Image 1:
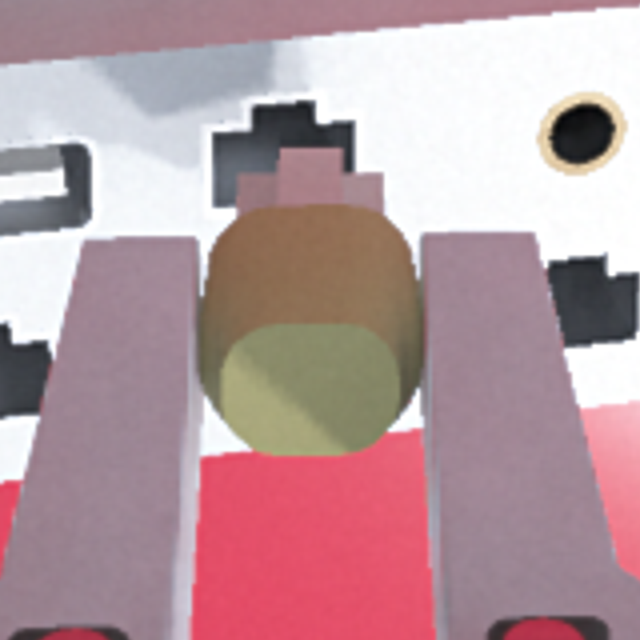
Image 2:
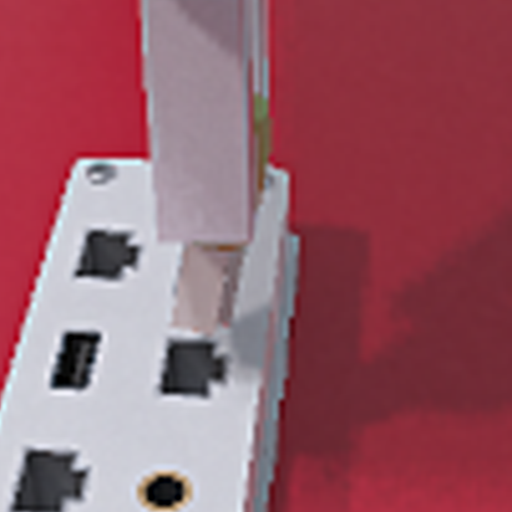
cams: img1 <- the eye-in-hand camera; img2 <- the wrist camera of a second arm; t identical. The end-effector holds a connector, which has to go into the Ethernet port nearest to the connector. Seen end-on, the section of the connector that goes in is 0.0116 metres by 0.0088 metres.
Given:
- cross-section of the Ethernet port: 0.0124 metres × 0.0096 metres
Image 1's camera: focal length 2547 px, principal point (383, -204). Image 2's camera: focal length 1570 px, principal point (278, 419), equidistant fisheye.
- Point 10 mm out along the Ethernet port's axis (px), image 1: (308, 221)
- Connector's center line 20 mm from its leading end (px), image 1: (310, 306)
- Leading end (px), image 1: (311, 211)
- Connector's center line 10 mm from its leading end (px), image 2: (206, 255)
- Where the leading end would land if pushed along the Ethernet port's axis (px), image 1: (284, 147)
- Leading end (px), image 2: (196, 313)
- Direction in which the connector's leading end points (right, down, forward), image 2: [-0.19, 0.82, 0.54]
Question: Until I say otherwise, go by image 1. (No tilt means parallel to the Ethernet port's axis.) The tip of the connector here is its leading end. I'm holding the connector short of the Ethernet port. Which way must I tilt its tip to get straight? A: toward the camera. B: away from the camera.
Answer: A
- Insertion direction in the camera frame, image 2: [-0.01, 0.71, 0.70]
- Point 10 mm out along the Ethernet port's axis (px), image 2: (186, 318)
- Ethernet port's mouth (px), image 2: (188, 367)
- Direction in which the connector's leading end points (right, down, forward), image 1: [-0.03, -0.19, 0.98]
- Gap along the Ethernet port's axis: 11.2 mm
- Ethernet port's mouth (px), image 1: (284, 164)
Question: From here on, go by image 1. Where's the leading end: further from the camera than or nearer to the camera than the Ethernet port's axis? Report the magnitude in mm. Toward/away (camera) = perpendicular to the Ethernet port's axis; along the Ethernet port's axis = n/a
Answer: 1.5 mm nearer
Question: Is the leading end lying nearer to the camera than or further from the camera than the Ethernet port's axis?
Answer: Nearer
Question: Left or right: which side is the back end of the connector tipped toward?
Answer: Left
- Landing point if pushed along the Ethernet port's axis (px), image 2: (197, 367)
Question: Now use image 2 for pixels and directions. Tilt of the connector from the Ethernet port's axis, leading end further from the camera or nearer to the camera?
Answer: Nearer
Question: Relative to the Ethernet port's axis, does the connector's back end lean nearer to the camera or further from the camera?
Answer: Further
